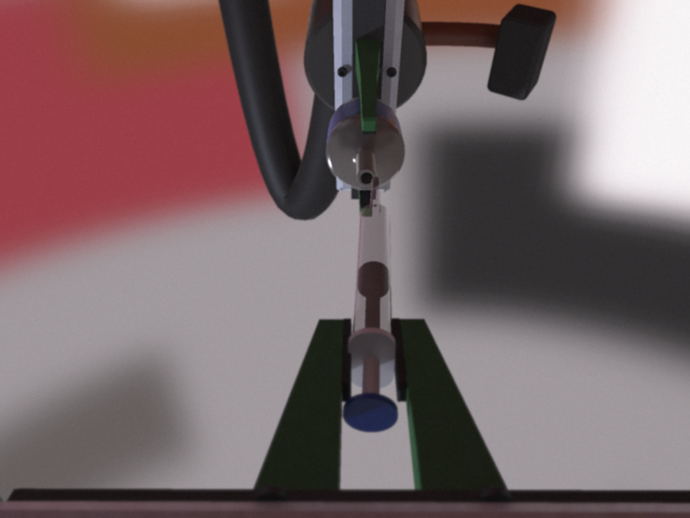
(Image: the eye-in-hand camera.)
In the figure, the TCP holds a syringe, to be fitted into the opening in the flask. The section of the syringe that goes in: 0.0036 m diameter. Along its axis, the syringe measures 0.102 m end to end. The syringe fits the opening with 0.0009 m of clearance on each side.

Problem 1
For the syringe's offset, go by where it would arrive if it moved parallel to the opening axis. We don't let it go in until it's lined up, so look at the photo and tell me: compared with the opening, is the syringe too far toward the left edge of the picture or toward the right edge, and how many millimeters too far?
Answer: Toward the right edge, 3.5 mm
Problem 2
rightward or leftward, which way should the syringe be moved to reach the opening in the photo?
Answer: leftward
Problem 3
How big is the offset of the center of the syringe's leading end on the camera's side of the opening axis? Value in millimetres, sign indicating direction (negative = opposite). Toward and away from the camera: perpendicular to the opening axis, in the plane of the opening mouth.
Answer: 7.8
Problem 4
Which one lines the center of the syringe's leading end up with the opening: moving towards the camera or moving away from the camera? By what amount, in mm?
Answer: 7.8 mm away
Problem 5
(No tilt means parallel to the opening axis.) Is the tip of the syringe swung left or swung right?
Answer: It's swung right.
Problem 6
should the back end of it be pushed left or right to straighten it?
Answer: right
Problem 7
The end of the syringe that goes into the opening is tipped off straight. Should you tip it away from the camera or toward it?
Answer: away
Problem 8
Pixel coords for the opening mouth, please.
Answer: (366, 178)
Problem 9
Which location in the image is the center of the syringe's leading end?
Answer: (375, 180)
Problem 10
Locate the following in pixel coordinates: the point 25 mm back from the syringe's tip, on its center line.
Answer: (374, 217)
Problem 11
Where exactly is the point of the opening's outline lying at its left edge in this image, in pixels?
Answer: (360, 178)
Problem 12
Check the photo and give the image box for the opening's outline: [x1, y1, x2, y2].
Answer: [360, 172, 373, 184]
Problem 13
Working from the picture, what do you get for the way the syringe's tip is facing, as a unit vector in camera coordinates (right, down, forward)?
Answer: [0.06, -0.61, 0.79]
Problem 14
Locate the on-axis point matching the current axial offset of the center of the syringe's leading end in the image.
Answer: (367, 200)
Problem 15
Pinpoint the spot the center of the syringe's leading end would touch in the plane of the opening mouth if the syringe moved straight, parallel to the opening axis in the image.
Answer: (374, 159)
